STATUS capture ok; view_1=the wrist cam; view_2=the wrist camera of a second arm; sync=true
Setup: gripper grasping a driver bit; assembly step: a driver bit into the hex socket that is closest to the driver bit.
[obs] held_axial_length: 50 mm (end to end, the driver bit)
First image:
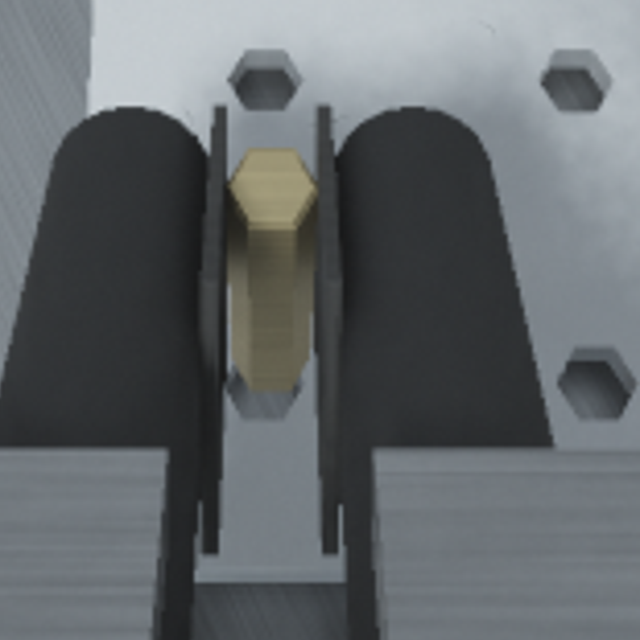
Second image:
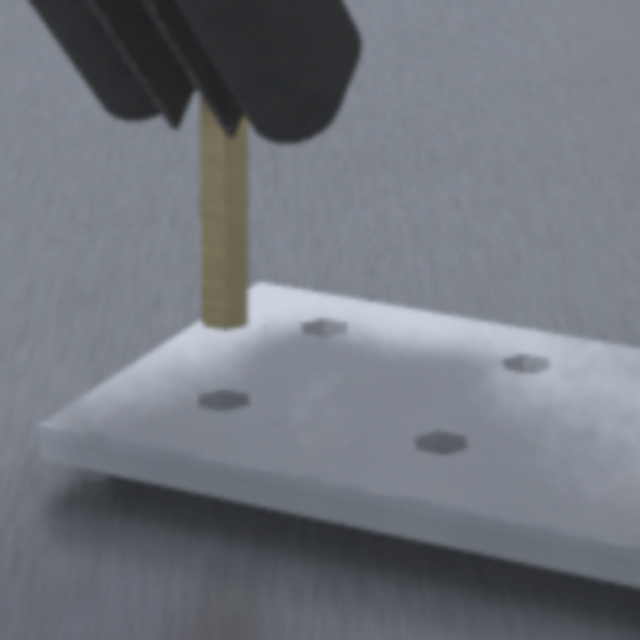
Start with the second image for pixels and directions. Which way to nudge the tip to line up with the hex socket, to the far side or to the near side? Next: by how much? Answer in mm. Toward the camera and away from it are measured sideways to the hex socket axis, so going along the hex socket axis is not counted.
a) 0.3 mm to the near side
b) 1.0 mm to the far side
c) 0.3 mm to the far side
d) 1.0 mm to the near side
b
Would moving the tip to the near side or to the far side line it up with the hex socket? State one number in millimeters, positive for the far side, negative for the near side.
+1.0
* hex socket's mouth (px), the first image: (263, 383)
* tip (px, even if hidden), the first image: (271, 358)
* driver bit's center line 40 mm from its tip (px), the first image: (271, 226)
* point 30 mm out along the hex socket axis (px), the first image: (262, 297)
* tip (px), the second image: (225, 322)
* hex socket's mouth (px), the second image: (223, 400)
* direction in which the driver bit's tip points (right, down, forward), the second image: [-0.03, 0.94, 0.35]
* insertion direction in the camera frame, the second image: [-0.03, 0.94, 0.35]
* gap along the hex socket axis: 11.9 mm
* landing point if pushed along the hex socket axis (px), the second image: (226, 402)
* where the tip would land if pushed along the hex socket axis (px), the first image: (270, 390)
